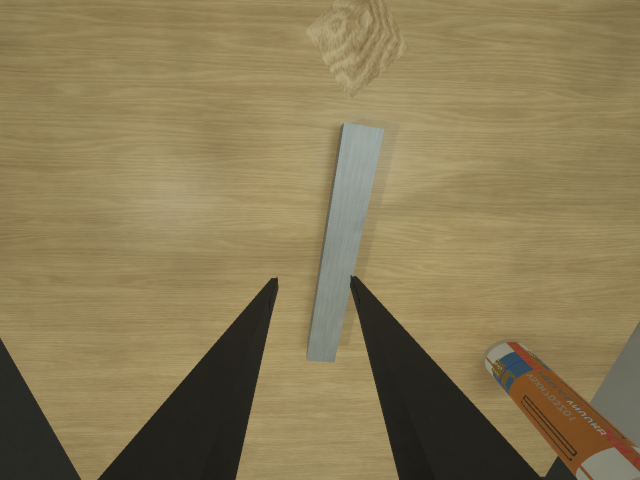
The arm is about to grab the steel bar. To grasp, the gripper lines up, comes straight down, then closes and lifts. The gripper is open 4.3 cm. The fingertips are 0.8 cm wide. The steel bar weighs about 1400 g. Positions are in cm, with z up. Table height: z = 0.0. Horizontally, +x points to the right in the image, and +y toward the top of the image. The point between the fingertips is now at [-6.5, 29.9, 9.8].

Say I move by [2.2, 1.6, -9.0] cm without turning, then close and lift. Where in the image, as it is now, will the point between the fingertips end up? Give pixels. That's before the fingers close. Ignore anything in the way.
[336, 217]

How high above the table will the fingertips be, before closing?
0.7 cm

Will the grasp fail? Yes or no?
Yes

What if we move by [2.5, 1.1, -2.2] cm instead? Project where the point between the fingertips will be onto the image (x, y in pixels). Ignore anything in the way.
[351, 250]

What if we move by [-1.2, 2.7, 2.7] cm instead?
[287, 260]

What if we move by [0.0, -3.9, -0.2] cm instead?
[314, 332]

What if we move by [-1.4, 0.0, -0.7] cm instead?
[292, 276]

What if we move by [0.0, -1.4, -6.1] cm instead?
[313, 259]

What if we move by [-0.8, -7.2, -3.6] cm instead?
[305, 334]

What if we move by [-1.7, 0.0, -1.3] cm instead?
[288, 271]
